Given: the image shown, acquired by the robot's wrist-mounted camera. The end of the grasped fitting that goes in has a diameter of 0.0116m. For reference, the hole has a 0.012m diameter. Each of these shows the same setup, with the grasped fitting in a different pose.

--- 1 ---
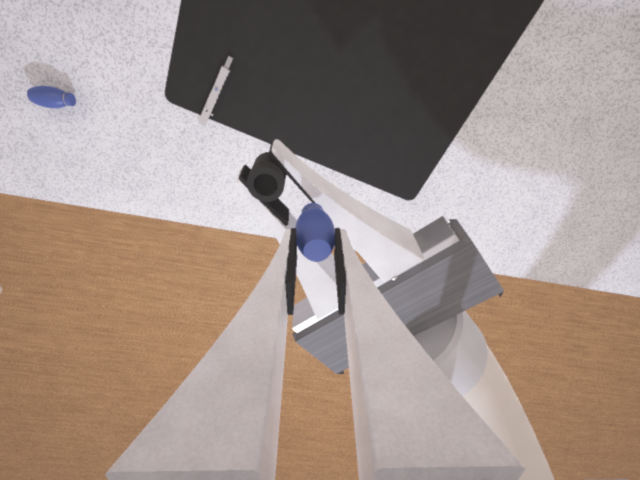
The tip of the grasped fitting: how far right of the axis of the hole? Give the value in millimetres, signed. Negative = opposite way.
25
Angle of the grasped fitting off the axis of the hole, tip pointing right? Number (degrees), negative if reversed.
-3
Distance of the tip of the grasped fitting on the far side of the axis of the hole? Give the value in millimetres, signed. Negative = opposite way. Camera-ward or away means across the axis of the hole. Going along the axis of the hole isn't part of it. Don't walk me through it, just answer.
11
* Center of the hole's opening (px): [265, 185]

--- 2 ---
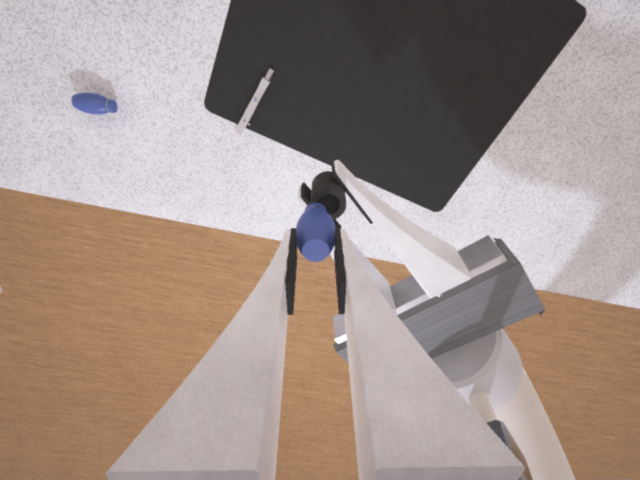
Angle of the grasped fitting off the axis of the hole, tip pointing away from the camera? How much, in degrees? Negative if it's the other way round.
0
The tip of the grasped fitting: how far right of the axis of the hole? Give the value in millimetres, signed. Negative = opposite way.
-7
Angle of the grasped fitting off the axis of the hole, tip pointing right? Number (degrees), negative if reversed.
-1
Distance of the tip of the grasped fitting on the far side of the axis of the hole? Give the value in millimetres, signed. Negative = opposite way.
4
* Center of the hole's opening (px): [328, 204]

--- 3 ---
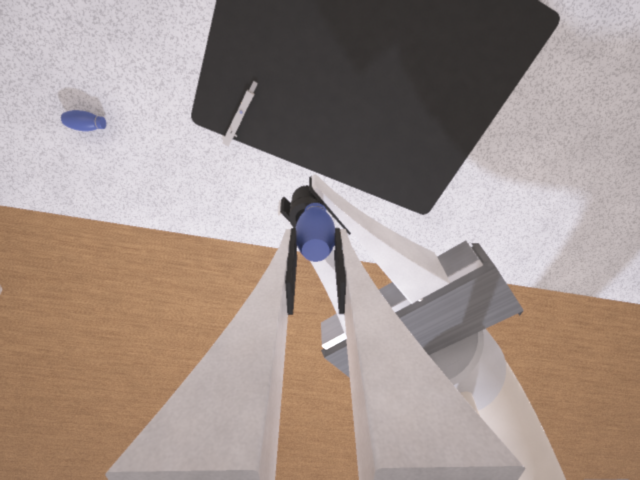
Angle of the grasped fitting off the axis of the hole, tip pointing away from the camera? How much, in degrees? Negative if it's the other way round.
0
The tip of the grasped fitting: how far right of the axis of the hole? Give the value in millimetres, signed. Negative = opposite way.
5
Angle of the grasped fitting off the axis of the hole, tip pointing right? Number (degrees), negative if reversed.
0
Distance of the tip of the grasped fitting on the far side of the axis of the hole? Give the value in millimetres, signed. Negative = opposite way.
-5
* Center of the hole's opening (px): [306, 218]

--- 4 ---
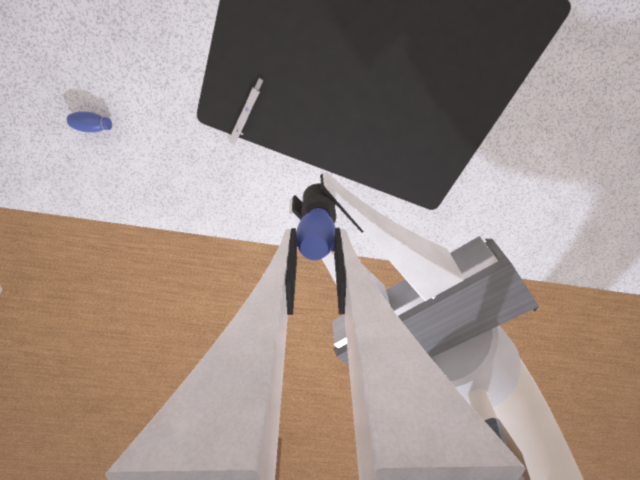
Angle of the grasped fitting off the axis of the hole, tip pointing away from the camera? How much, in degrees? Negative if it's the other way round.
8
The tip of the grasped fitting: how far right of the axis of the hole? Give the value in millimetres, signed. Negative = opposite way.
0
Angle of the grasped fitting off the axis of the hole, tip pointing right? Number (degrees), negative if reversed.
4
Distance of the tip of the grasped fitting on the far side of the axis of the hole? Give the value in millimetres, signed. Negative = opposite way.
0
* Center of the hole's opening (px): [318, 217]

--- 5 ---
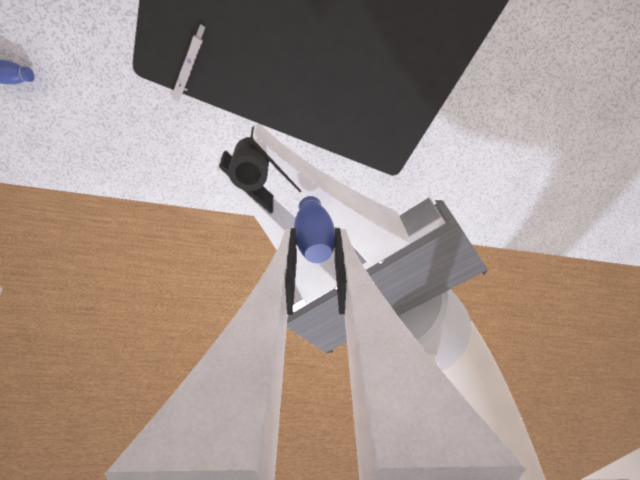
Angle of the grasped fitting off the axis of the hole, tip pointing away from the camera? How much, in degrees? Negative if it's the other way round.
-5
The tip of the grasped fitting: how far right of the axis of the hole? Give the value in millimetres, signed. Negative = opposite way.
31
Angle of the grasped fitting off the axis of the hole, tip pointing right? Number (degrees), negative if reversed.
-4
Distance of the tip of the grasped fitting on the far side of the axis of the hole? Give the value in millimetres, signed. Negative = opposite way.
15
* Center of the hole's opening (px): [248, 173]

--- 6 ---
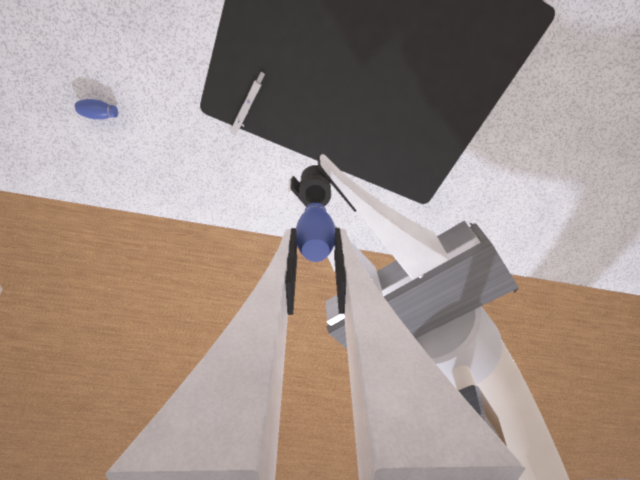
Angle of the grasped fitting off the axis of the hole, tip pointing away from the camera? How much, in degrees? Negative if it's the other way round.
0
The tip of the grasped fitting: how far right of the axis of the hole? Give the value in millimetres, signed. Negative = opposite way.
0
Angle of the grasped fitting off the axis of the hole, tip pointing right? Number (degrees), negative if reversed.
0
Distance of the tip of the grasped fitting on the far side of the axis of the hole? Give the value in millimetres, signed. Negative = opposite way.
0
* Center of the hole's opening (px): [315, 194]

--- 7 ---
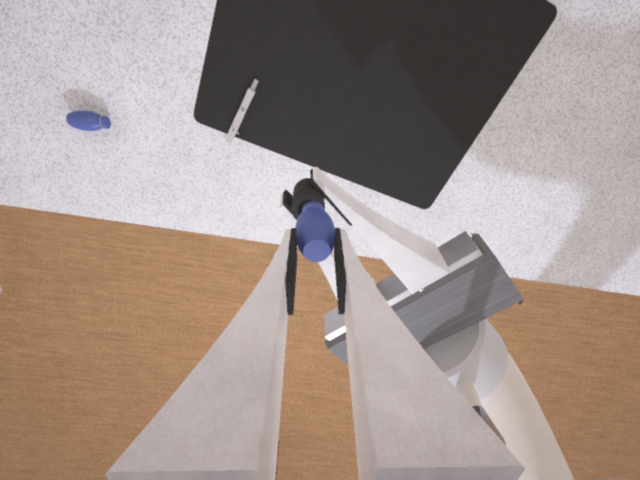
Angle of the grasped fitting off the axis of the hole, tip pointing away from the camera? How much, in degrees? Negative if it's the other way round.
-2
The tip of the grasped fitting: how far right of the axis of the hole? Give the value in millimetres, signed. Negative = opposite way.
3
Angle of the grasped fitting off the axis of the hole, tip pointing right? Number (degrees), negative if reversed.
-3
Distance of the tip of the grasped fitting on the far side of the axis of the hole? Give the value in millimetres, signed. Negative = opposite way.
-4
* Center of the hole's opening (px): [308, 209]

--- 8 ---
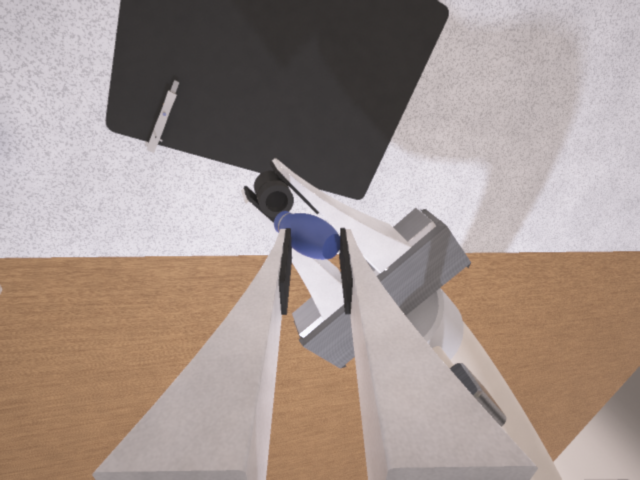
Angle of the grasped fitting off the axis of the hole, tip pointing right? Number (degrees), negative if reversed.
-26
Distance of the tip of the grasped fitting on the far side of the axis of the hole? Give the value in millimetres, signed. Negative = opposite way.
5
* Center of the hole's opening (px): [277, 201]
